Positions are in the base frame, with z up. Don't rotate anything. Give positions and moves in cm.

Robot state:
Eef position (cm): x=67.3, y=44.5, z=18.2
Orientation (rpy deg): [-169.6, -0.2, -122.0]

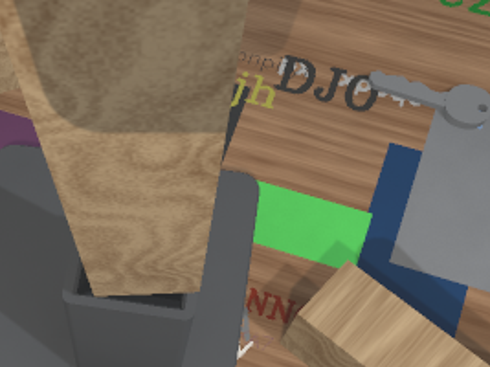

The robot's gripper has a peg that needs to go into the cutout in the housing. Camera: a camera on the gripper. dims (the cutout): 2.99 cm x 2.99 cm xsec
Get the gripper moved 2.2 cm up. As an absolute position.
x=67.3, y=44.5, z=20.4

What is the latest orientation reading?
[-169.6, -0.2, -122.0]
